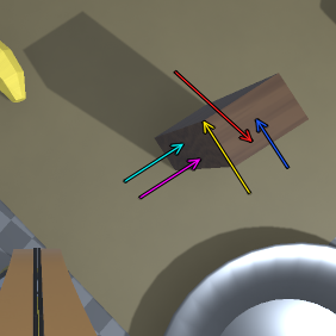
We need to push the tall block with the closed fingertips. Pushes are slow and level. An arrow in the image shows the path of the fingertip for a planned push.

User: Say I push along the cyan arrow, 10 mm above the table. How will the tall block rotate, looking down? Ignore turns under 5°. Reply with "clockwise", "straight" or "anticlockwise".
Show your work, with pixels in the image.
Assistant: The push goes from (125, 181) to (182, 144).
In the image, it goes mostly right.
The center of mass is at (217, 130). Projected to the push's height, it's at (195, 136).
The push's line passes through the center of mass.
Pushing right, through the center of mass, slides it with almost no turn.
Answer: straight
